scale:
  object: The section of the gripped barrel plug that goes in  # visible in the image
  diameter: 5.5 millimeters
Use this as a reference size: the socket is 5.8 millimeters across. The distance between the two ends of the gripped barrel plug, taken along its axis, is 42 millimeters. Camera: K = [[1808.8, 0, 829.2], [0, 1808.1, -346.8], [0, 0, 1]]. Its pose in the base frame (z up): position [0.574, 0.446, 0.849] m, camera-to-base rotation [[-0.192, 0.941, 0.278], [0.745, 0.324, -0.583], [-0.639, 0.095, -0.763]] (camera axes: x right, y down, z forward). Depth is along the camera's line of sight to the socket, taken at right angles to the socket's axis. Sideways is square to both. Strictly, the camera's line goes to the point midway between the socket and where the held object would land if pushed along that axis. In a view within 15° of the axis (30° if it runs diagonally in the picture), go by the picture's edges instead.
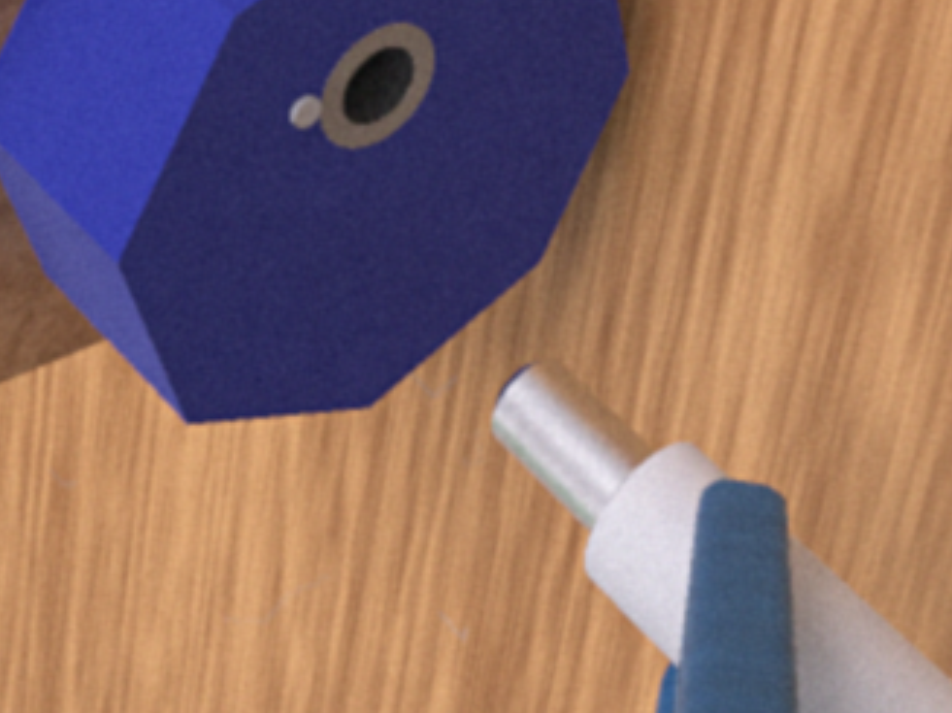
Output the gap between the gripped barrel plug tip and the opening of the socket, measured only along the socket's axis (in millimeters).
20
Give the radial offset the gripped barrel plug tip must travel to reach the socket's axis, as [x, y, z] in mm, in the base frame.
[-9.0, 0.0, -3.2]
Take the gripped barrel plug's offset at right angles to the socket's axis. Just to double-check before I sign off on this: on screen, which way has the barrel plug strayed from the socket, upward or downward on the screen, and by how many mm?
Downward, 9 mm
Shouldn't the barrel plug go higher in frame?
Yes
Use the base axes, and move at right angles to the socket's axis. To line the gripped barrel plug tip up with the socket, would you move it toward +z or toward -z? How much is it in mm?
3 mm -z
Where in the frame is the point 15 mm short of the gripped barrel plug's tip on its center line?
(692, 558)
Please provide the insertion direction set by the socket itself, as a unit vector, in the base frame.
[0.00, -1.00, 0.00]
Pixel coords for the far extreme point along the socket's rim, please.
(399, 104)
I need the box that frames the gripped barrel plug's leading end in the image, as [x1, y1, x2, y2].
[494, 362, 544, 419]
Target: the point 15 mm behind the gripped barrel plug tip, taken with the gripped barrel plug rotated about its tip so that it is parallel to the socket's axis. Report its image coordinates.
(696, 544)
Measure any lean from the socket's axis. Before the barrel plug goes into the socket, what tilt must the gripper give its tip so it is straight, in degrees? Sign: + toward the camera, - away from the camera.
-3°
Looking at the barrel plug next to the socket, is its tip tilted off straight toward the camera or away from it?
Its tip is tilted off toward the camera.
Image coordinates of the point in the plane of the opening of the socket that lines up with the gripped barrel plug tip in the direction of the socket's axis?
(321, 217)
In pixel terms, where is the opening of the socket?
(378, 85)
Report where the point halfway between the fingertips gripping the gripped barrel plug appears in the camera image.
(722, 587)
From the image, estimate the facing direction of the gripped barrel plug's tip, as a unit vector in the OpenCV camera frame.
[-0.73, -0.39, 0.56]
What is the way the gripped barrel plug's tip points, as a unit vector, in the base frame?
[-0.07, -1.00, 0.00]
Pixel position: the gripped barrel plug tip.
(519, 390)
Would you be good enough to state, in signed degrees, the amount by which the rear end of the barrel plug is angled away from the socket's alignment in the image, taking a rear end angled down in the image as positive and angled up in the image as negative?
+3°
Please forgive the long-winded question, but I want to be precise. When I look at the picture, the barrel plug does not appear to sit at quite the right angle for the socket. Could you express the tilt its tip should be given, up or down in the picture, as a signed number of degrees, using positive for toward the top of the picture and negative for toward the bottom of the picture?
-3°
